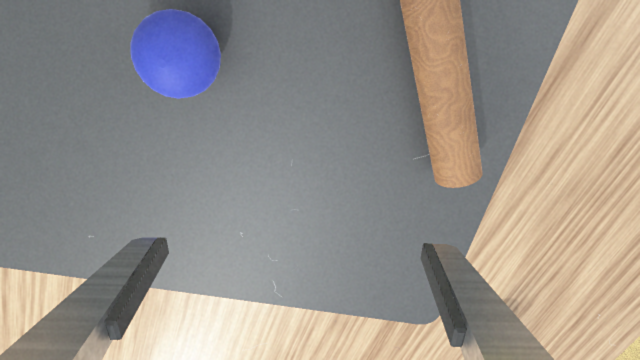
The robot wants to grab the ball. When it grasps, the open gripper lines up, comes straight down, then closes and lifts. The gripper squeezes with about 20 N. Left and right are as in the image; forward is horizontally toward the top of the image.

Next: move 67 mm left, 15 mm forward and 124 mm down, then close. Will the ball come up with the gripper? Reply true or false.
false

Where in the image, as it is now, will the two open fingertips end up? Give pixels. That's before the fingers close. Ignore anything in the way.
(112, 59) and (224, 62)
